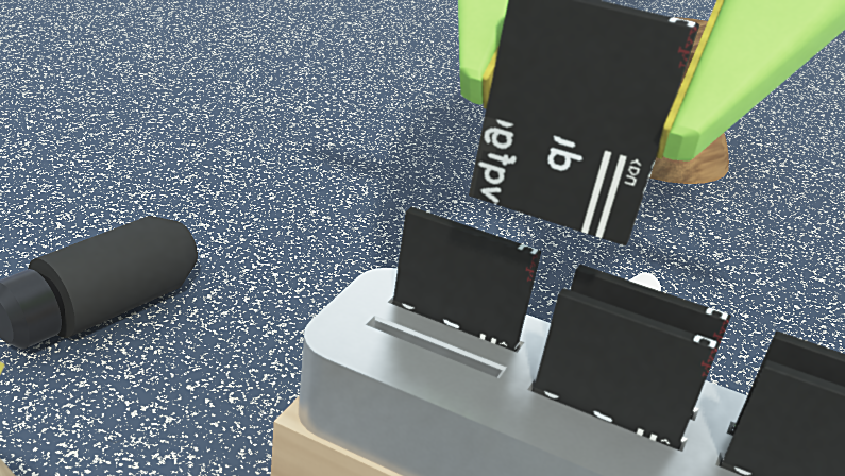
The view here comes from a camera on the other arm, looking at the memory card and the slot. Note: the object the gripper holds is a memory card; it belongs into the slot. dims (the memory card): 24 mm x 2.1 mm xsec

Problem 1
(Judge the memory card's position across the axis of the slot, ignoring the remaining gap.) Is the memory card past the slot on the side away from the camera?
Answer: No
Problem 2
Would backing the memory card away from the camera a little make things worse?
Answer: No
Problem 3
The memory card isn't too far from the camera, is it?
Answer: No, it isn't.
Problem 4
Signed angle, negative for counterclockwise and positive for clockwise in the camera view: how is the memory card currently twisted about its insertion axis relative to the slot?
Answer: -3°
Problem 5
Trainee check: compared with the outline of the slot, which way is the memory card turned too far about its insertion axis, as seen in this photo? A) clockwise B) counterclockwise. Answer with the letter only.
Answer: B
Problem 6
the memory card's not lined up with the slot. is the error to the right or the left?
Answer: to the right
